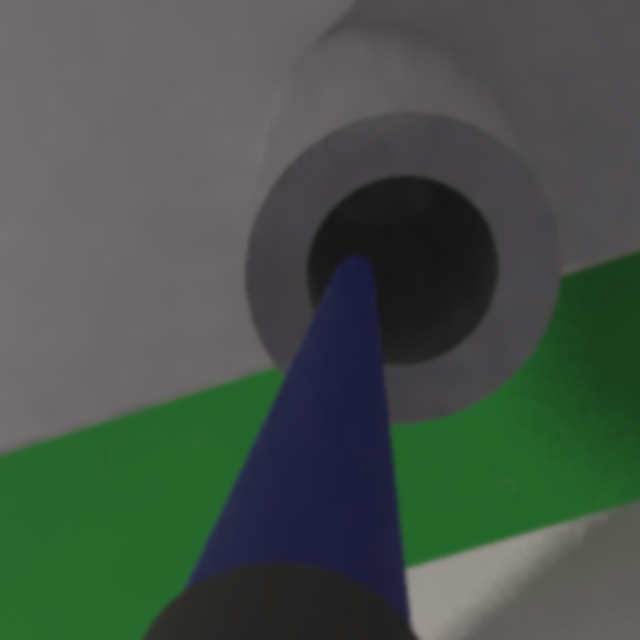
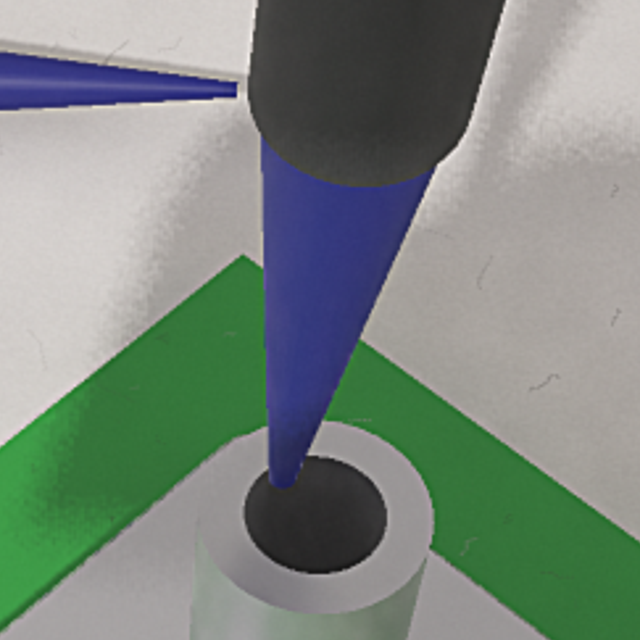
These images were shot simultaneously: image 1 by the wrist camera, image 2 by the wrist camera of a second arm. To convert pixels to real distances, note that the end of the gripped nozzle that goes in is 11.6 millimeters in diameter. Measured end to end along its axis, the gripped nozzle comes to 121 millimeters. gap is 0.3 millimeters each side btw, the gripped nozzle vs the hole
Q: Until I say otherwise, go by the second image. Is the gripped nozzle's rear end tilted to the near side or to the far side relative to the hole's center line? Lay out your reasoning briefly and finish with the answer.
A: If it were straight, the gripped nozzle would be seen about 35° from end-on
It's seen about 26° from end-on
Its rear end leans 35 - 26 = 9° to the near side, so its tip points to the far side
=> near side
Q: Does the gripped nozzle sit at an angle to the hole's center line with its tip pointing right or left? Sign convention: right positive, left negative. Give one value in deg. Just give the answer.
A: -2
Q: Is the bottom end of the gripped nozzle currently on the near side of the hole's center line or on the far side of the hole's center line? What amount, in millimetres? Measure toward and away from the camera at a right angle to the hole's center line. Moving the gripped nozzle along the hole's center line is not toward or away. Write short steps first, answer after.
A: Tip at [282, 476], hole at [315, 514]
Gap along the axis ≈ 6.3 mm
Pushed straight in, it lands at [276, 518]
Its miss has a component of 9.2 px to the near side
Scale that way ≈ 9.66 px/mm
Offset = 9.2 / 9.66 = 1.0 mm
=> near side, 1.0 mm
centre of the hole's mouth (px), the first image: [401, 272]
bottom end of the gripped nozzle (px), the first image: [354, 274]
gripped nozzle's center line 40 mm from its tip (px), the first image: [304, 566]
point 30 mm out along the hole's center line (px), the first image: [420, 383]
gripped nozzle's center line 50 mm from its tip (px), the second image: [355, 117]
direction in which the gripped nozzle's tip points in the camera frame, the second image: [0.03, 0.36, 0.93]
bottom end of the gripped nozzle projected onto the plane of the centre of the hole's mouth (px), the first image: [353, 255]
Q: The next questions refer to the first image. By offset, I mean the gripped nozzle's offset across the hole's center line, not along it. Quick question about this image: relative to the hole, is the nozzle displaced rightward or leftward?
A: It's displaced leftward.
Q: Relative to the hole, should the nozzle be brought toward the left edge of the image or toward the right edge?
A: It should be brought toward the right edge.
